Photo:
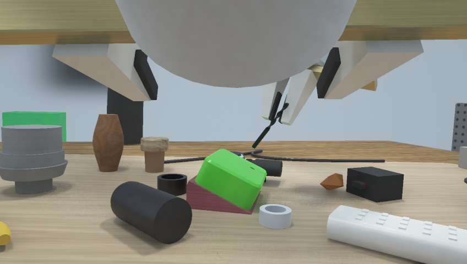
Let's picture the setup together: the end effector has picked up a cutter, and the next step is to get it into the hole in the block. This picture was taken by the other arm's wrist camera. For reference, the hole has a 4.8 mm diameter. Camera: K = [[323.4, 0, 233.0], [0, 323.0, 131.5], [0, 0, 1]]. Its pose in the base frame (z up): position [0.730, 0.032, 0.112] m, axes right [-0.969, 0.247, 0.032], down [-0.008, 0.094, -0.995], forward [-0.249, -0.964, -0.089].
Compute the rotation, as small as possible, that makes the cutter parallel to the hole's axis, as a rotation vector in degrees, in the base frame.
[24, 1, 9]
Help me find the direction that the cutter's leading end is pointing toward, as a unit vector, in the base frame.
[0.32, -0.58, -0.75]
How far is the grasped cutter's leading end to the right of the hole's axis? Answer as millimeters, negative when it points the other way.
-7.6
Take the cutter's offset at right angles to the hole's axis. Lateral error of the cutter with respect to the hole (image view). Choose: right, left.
Left
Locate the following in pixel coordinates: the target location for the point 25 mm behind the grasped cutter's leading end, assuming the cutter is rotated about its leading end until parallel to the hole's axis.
x=265, y=122
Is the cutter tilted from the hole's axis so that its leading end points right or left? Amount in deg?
10 deg left
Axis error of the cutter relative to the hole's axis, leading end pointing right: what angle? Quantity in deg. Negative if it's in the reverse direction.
-10
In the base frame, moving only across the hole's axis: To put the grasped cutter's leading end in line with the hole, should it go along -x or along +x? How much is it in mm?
5.9 mm -x
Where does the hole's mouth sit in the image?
x=252, y=168
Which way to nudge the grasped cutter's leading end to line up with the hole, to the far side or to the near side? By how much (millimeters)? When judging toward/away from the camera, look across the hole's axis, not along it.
Hard to tell from this view: probably between 7.0 mm to the near side and 10.0 mm to the far side. I'd look again from closer, or from another side.
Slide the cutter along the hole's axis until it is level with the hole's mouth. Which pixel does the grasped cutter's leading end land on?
x=245, y=164
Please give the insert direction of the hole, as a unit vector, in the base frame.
[0.37, -0.17, -0.91]
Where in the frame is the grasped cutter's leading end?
x=253, y=147
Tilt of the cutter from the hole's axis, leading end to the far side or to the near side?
far side
